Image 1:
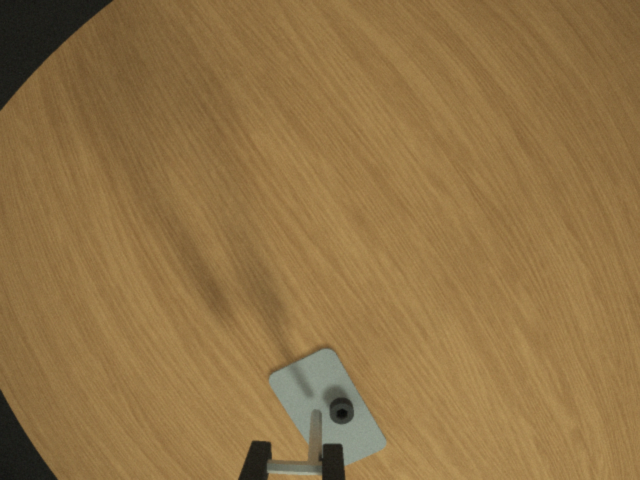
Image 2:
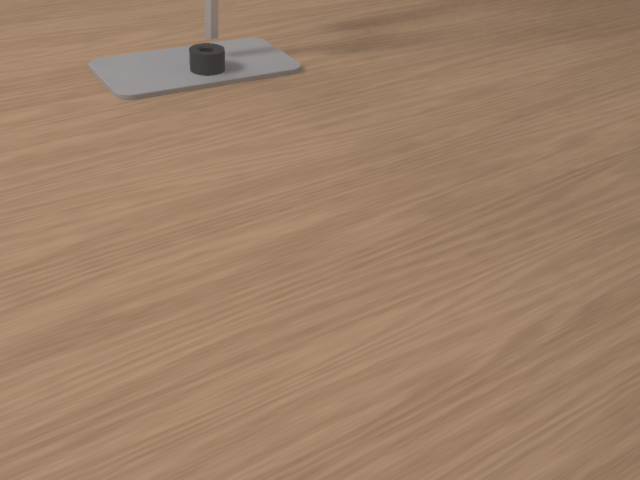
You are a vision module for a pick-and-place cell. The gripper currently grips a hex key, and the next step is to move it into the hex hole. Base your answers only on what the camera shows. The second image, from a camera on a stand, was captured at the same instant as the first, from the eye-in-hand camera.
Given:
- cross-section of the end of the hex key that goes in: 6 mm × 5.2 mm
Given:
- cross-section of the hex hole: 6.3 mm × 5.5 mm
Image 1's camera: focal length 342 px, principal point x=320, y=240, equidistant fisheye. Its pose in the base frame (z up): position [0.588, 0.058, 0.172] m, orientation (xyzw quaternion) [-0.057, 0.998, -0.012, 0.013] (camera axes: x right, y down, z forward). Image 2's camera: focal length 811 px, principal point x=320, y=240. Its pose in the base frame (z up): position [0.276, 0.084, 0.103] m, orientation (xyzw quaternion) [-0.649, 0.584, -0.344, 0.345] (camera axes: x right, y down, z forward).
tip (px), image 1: x=316, y=413
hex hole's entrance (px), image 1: x=341, y=414
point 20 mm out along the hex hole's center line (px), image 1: x=343, y=432
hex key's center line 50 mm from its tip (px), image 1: x=314, y=463
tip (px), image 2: x=211, y=36
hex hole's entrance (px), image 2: x=206, y=48
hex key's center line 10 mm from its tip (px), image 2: x=211, y=11
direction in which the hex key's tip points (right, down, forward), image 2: [-0.07, 0.84, 0.54]
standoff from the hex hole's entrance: 0.2 mm
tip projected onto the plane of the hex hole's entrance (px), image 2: x=211, y=37
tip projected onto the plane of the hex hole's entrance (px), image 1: x=316, y=412
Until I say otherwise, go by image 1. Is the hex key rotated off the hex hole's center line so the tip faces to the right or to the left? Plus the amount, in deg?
left, 1.1°
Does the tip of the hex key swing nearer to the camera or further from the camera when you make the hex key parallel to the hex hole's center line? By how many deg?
nearer, 1.3°
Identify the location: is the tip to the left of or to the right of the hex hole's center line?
left
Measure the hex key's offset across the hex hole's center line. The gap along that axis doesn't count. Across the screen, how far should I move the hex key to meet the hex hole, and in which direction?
13.7 mm to the right
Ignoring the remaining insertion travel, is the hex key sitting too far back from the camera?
No.
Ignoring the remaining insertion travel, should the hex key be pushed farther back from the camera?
Yes.
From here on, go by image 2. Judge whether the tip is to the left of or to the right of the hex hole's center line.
right
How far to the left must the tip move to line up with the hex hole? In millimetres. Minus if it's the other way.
1.9
